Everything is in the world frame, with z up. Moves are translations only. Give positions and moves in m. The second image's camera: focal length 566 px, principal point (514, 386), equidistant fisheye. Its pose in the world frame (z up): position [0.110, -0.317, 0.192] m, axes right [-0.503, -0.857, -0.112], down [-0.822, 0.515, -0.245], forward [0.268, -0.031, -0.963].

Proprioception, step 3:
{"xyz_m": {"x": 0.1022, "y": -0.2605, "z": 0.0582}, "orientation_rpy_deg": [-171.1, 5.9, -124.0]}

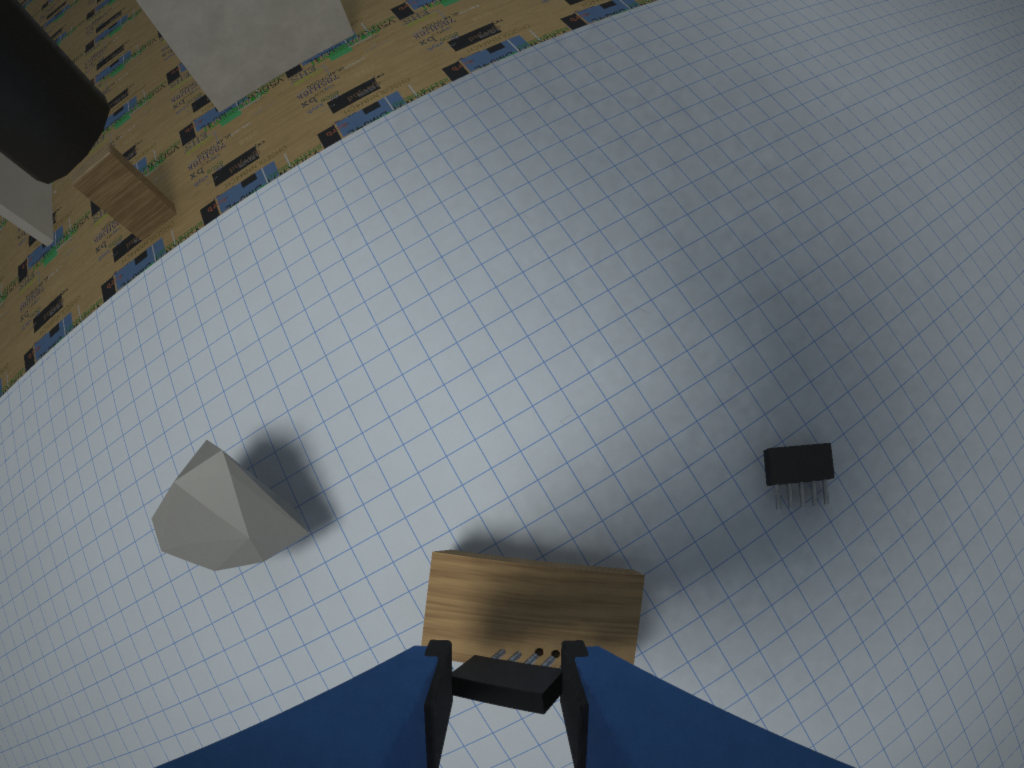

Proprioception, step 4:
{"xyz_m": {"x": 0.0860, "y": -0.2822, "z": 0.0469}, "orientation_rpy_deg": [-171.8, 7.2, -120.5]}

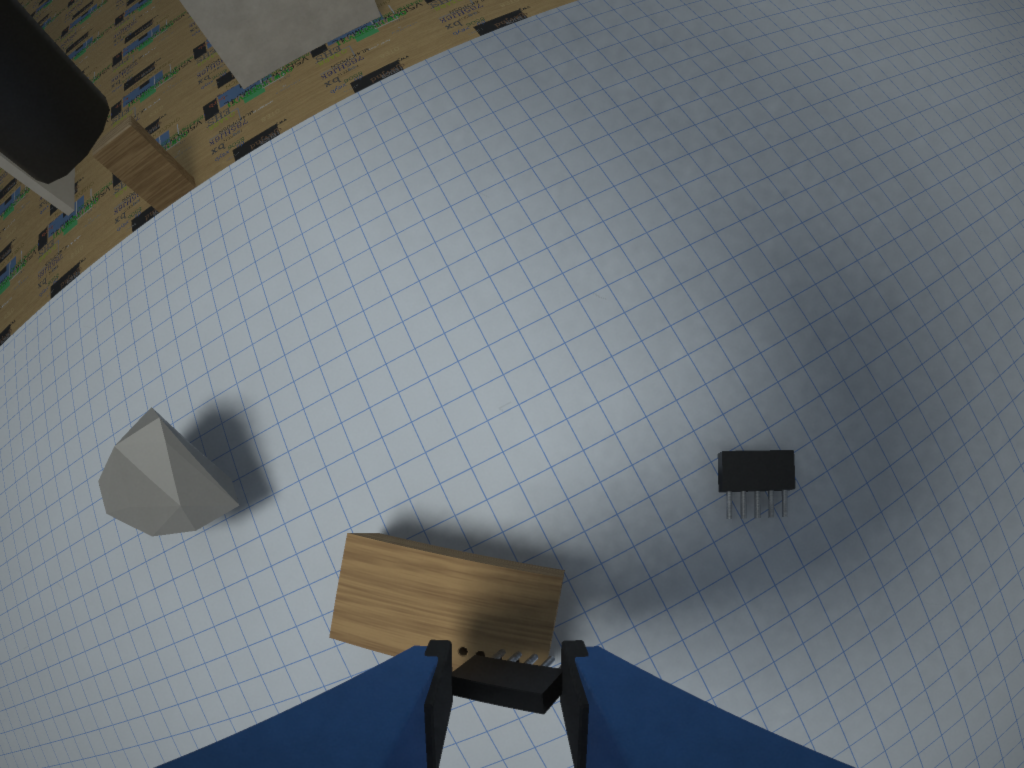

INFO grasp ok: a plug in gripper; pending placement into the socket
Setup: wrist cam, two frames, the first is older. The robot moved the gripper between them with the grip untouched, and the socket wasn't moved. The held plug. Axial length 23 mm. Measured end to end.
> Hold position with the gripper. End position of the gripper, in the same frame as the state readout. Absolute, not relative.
{"x": 0.0860, "y": -0.2822, "z": 0.0469}
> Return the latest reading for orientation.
[-171.8, 7.2, -120.5]
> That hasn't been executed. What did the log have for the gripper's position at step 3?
{"x": 0.1022, "y": -0.2605, "z": 0.0582}
